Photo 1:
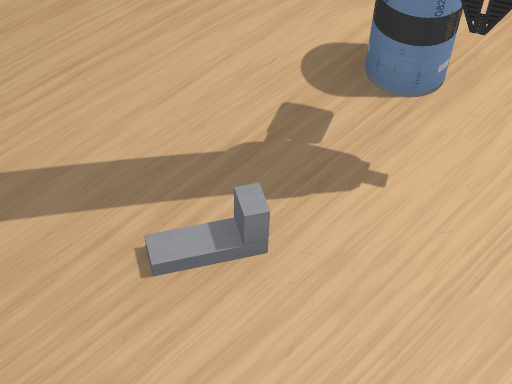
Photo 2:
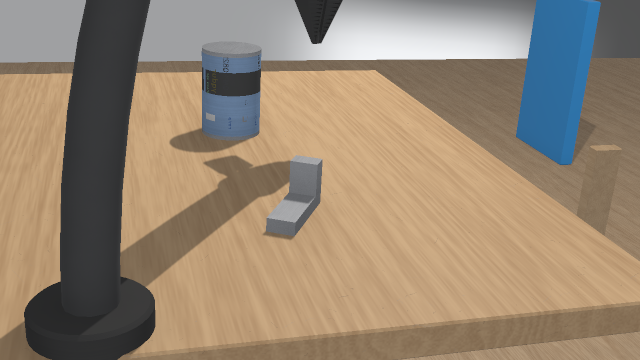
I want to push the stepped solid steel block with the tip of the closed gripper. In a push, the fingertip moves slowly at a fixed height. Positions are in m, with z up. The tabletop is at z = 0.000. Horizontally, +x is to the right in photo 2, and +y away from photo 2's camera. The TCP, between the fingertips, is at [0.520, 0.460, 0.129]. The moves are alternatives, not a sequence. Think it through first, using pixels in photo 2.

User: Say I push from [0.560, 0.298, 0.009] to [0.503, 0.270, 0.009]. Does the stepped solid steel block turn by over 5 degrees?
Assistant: Center of mass: [298, 197]
Path: [347, 189] to [292, 197]
Looking along the push, its line passes 0.016 m right of the center of mass.
Pushing on the right turns it counterclockwise.
Answer: Yes

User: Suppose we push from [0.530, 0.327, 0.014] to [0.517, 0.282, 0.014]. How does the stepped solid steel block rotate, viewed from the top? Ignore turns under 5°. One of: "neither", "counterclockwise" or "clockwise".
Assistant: Center of mass: [298, 197]
Path: [319, 174] to [307, 189]
Looking along the push, its line passes 0.001 m left of the center of mass.
That leaves almost no lever to turn it.
Answer: neither

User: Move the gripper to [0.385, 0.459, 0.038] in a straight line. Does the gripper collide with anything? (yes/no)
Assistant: Path of the gripper's tip: [316, 43] to [202, 111]
Height above the table: 0.129 m to 0.038 m
After 0.103 m, a finger hits the can at [248, 53].
Answer: yes

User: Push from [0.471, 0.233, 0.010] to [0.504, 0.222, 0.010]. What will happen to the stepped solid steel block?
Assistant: Center of mass: [298, 197]
Path: [259, 209] to [292, 216]
Looking along the push, its line passes 0.033 m right of the center of mass.
Pushing on the right turns it counterclockwise.
Answer: It slides, and turns counterclockwise by about 30° (seen from above).

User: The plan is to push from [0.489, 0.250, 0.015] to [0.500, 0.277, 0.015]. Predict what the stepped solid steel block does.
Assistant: Center of mass: [298, 197]
Path: [278, 198] to [290, 189]
Looking along the push, its line passes 0.016 m left of the center of mass.
Pushing on the left turns it clockwise.
Answer: It slides, and turns clockwise by about 25° (seen from above).
